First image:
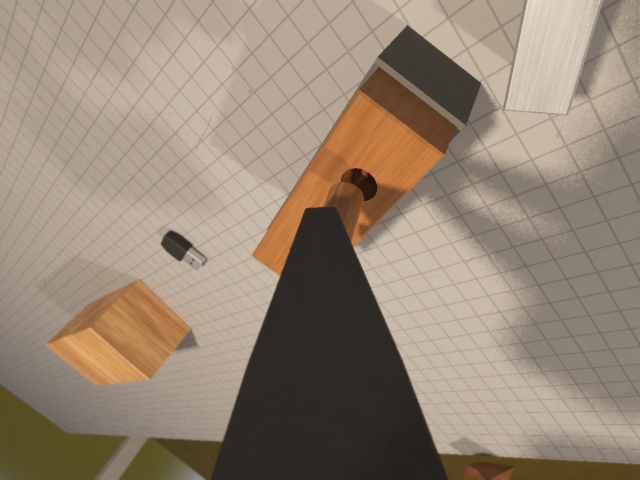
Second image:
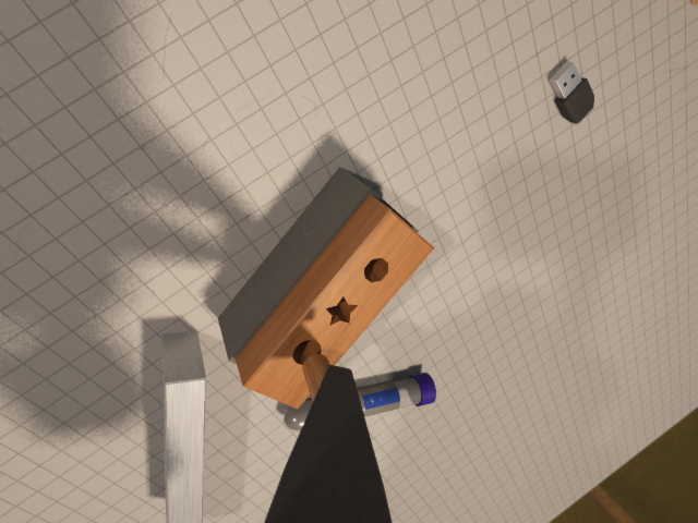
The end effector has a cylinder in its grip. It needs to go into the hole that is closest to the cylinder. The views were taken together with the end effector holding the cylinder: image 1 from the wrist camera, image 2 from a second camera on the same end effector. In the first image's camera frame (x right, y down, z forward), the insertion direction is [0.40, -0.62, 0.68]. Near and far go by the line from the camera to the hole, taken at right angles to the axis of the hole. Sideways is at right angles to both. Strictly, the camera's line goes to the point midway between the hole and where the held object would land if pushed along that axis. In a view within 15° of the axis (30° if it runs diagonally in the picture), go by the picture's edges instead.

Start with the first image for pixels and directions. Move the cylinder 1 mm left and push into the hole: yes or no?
No. That move goes the wrong way. Swing the cylinder's back end 10° left, pivoting on its tip. Shift the cylinder 1 mm right. Then slide it straight in.
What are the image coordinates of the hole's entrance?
(358, 185)
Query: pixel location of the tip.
(346, 196)
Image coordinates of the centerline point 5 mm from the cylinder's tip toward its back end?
(342, 208)
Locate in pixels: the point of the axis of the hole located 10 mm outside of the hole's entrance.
(346, 204)
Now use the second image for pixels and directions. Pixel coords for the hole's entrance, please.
(307, 352)
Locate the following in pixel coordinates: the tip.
(316, 366)
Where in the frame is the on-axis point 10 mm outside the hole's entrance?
(315, 368)
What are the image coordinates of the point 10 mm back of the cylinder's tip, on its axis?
(321, 381)
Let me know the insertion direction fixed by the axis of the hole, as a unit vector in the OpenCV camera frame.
[-0.37, -0.42, 0.83]
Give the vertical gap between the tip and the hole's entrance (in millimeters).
8
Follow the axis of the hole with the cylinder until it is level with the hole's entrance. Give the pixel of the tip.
(309, 354)
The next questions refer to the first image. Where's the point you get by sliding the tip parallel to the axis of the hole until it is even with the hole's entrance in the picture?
(355, 182)
